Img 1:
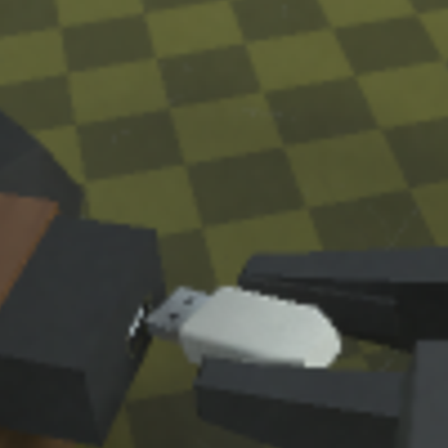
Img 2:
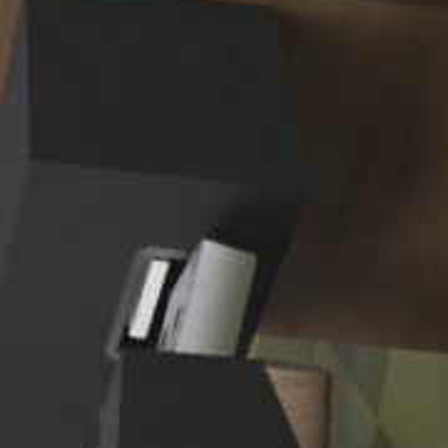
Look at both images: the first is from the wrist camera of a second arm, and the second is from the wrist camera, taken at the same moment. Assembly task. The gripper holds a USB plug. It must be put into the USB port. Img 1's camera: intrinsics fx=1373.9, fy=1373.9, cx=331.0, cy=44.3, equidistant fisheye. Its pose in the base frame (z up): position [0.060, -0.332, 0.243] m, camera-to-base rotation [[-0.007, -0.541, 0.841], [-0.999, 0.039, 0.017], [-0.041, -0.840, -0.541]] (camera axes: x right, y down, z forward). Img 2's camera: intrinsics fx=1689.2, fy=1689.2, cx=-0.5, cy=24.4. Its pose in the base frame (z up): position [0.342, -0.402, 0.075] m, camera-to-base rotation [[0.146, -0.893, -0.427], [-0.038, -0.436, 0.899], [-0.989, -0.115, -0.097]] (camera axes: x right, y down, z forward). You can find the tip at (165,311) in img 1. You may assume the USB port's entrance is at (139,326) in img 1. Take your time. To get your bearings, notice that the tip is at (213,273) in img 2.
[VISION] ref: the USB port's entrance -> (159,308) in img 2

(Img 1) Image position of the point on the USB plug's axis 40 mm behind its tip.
(312,352)
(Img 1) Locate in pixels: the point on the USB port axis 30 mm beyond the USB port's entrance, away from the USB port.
(279,347)
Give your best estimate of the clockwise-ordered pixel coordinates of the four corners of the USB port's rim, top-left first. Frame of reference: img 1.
(148,297), (151,314), (131,355), (127,338)
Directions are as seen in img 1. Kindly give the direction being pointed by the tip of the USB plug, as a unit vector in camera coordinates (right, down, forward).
[-0.79, -0.07, 0.61]
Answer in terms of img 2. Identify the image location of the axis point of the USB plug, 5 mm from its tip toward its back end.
(199,330)
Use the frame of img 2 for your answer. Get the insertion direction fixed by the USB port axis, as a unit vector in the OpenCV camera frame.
[0.00, -0.64, 0.77]
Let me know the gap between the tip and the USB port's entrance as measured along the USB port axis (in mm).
2.6 mm
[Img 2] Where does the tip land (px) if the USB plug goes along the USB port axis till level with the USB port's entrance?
(210,249)
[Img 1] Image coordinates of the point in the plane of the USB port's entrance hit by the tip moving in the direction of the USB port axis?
(153,309)
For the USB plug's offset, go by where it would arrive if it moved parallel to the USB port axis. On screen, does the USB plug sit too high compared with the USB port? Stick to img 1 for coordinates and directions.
Yes
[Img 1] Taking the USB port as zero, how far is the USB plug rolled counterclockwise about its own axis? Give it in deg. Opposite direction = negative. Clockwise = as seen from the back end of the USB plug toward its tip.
-1
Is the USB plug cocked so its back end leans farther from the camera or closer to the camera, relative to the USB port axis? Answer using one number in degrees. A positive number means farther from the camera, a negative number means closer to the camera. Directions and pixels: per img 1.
-25
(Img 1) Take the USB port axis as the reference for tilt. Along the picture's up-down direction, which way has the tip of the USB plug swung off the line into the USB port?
Upward
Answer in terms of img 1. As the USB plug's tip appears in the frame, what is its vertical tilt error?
Tip tilted up
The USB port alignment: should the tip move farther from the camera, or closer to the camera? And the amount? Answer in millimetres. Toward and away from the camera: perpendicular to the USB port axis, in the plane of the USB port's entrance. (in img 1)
closer, 7.2 mm
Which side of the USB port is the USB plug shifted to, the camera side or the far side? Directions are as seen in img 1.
The far side, 7.2 mm.
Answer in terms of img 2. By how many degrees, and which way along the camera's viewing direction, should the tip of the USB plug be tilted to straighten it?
17° away from the camera
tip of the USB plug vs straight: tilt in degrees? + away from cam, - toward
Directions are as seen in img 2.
-17°
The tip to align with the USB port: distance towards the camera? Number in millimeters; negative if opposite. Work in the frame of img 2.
-6.7
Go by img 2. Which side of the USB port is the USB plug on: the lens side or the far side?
the lens side
